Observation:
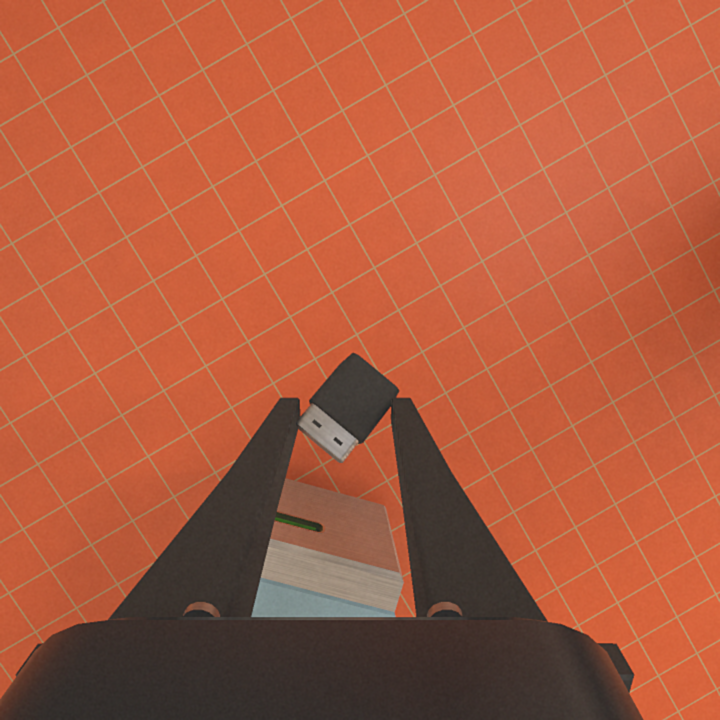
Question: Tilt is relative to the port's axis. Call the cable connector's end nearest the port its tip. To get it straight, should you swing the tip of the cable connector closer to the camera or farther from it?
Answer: farther
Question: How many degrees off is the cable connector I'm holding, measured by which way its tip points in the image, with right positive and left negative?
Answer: -23°
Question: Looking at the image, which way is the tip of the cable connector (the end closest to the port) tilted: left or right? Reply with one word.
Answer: left
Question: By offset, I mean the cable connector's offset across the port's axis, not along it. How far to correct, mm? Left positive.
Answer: 1 mm
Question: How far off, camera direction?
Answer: 4 mm too close to the camera.
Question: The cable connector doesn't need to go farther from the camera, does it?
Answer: Yes, it does.
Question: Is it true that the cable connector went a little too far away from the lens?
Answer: No
